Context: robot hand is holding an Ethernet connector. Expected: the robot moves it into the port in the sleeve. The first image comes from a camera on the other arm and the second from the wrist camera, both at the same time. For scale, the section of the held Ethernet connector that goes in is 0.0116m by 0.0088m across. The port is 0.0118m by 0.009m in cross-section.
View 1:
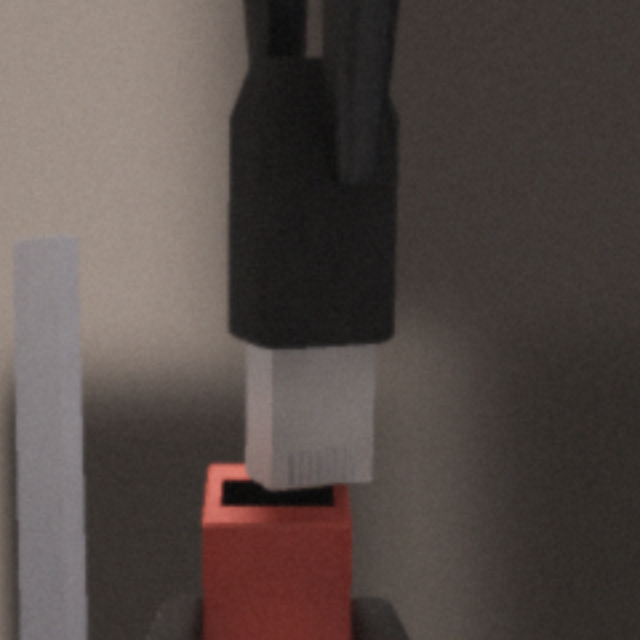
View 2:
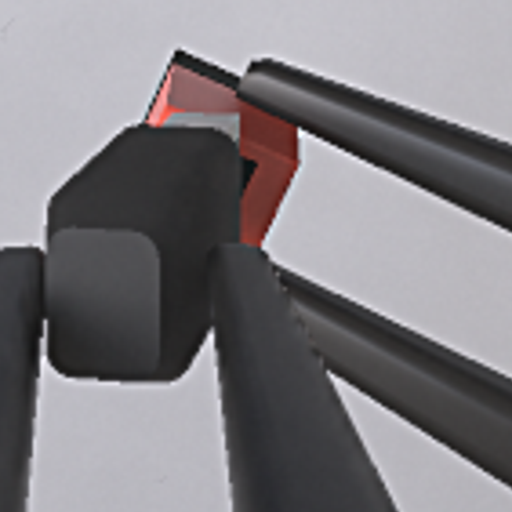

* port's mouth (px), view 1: [277, 492]
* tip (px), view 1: [308, 478]
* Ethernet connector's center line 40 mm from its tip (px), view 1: [314, 93]
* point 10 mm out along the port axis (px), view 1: [277, 403]
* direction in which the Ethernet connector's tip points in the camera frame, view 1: [-0.01, 0.99, 0.15]
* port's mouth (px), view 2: [202, 201]
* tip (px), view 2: [206, 172]
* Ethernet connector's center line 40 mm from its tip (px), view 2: [112, 291]
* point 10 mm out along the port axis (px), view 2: [198, 236]
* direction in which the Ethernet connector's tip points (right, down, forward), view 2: [0.21, -0.06, 0.98]
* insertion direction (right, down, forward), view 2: [0.06, -0.14, 0.99]
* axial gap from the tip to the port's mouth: 1.1 mm
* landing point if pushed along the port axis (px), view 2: [207, 168]
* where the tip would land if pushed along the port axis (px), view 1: [308, 488]
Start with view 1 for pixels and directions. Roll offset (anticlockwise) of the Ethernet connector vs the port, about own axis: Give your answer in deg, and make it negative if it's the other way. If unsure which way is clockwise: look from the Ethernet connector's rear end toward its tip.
24
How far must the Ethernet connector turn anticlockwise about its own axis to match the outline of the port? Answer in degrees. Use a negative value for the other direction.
-24
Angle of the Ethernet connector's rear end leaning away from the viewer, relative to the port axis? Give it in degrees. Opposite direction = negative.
10
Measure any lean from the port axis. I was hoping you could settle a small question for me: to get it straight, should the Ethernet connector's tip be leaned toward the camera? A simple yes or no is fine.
No
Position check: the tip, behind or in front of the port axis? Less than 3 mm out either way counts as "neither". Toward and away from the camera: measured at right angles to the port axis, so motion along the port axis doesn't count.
neither
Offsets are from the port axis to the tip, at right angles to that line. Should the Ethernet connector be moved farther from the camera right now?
No
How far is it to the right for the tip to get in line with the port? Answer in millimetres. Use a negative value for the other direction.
-3.3
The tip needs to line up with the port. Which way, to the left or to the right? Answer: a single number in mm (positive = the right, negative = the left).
-3.3
